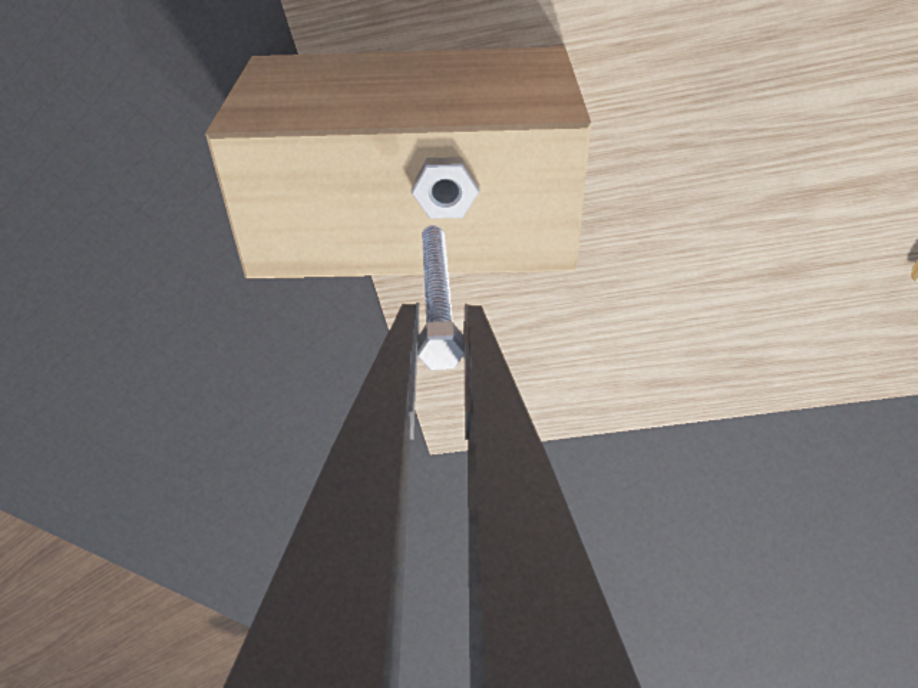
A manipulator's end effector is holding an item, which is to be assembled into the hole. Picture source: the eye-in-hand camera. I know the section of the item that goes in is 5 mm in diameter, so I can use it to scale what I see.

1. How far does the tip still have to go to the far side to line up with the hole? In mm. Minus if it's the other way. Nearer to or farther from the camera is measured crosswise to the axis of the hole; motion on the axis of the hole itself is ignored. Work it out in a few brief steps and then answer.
Tip at [432, 234], hole at [445, 192]
Gap along the axis ≈ 11.8 mm
Pushed straight in, it lands at [434, 205]
Its miss has a component of 13.4 px to the far side
Scale that way ≈ 3.89 px/mm
Offset = 13.4 / 3.89 = 3.4 mm
So: -3.4
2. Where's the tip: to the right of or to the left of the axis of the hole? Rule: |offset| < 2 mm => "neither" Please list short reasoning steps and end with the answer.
Tip at [432, 234], hole at [445, 192]
Gap along the axis ≈ 11.8 mm
Pushed straight in, it lands at [434, 205]
Its miss has a component of 10.9 px left
Scale that way ≈ 4.4 px/mm
Offset = 10.9 / 4.4 = 2.5 mm
So: left
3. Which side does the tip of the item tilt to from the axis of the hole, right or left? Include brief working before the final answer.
Tip at [432, 234]
30 mm back along its center line: [439, 322]
If it were straight, that would be at [429, 322]
The difference has a component of 10.0 px right
At about 5.42 px/mm, that's 10.0 / 5.42 = 1.8 mm
Its back end leans asin(1.8 / 30) = 3° that way, so its tip points left
So: left
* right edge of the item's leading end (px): [444, 234]
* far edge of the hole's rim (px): [444, 205]
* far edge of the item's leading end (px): [432, 243]
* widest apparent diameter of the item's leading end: 22 px
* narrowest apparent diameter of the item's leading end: 19 px
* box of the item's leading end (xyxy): [421, 224, 443, 243]
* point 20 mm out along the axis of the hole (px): [444, 241]
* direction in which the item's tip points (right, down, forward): [-0.06, -0.66, 0.75]
